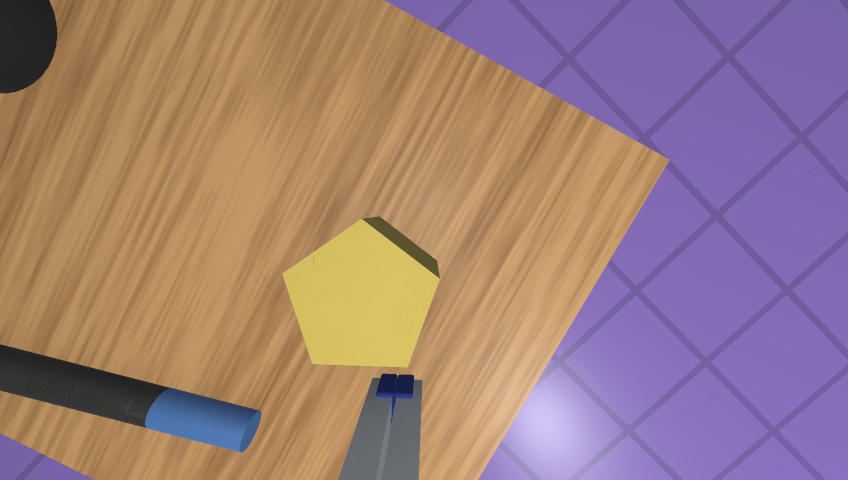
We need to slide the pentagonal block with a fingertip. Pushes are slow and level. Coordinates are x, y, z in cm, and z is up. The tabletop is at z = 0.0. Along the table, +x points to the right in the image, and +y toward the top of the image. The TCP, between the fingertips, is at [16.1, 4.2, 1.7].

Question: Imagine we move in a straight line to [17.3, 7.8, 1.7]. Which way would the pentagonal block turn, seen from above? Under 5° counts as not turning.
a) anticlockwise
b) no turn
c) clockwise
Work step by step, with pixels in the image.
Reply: The push goes from [397, 398] to [426, 308].
In the image, it goes mostly up.
The center of mass is at [370, 287].
The push's line passes right of the center of mass.
Pushing up, right of the center of mass, turns it counterclockwise.
Answer: a

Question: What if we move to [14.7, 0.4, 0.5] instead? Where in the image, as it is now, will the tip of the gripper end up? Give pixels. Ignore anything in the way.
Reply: [368, 463]
